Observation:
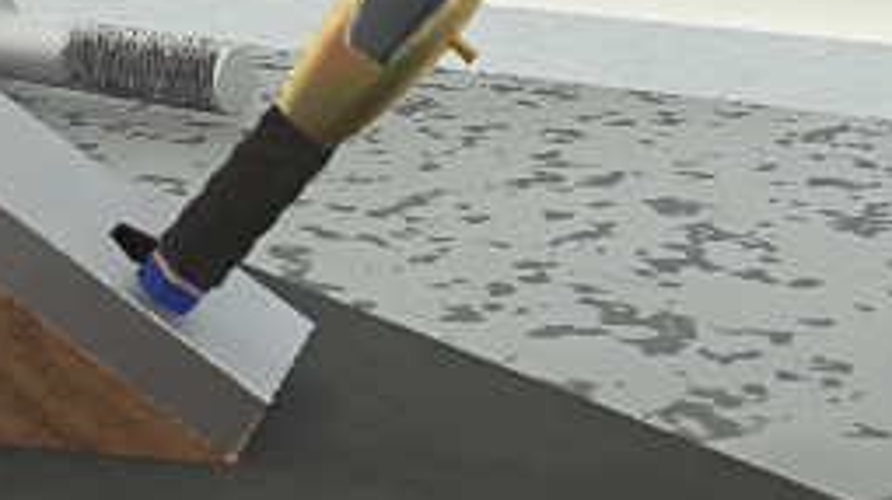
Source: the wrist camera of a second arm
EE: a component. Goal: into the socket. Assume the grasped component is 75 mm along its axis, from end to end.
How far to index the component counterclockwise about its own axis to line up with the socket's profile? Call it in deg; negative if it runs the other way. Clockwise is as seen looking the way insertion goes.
5
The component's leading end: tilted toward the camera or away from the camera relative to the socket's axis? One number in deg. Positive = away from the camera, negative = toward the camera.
-2
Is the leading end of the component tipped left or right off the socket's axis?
left
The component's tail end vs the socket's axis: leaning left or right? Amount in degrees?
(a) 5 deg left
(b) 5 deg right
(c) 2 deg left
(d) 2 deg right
b
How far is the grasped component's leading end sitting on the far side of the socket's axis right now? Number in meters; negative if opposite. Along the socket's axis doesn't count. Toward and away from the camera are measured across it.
-0.011
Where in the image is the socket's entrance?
(143, 249)
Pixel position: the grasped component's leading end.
(163, 292)
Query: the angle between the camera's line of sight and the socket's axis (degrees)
67 deg
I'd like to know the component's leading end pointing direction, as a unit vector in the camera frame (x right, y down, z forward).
[-0.63, 0.71, 0.31]
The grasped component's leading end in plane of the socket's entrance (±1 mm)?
yes
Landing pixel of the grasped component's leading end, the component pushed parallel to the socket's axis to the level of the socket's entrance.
(161, 295)
